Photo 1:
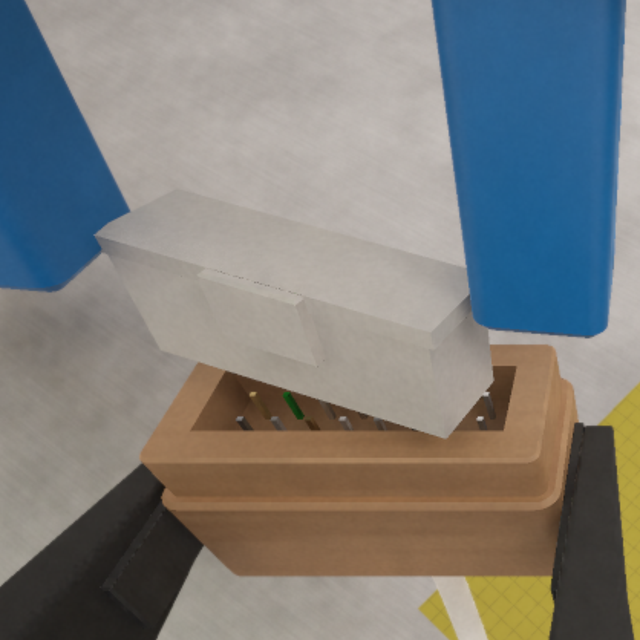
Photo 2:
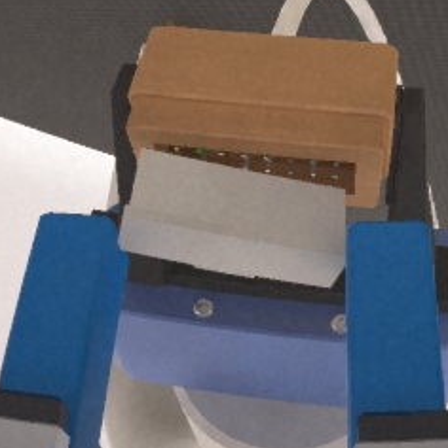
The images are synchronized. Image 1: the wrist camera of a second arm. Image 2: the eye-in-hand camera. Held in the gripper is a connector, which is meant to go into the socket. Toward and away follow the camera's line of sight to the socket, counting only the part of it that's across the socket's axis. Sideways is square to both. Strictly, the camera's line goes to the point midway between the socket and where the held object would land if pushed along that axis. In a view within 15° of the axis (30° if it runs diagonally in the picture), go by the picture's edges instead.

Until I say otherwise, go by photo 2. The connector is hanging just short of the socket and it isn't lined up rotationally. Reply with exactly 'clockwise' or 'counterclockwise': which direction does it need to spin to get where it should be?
counterclockwise

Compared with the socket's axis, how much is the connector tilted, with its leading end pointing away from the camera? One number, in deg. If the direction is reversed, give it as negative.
6

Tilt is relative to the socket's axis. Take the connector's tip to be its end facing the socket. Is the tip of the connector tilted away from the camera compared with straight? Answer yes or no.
yes

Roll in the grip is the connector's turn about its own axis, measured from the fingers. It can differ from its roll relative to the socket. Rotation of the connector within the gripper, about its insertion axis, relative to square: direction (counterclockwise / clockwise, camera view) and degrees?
clockwise, 18°

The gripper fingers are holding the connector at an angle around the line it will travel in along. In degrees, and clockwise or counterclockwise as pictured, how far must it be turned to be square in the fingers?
18 degrees, counterclockwise

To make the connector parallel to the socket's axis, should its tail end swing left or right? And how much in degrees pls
left, 5°
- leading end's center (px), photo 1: (330,367)
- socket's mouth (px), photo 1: (360,397)
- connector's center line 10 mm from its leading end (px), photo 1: (305,293)
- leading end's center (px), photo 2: (238,185)
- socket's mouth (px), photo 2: (254,170)
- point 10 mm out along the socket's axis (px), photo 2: (245,217)
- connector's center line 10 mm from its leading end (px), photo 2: (233,232)
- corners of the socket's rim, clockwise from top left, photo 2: (152,142), (355,162), (354,195), (163,175)
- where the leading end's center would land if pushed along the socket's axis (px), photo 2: (242,167)
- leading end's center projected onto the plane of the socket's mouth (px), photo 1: (344,393)

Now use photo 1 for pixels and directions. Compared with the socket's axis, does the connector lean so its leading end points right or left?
left

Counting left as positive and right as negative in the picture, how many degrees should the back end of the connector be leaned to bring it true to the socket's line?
7°

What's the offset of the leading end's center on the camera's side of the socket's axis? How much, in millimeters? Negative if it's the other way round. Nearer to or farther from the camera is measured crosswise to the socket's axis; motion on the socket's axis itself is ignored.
-1.8
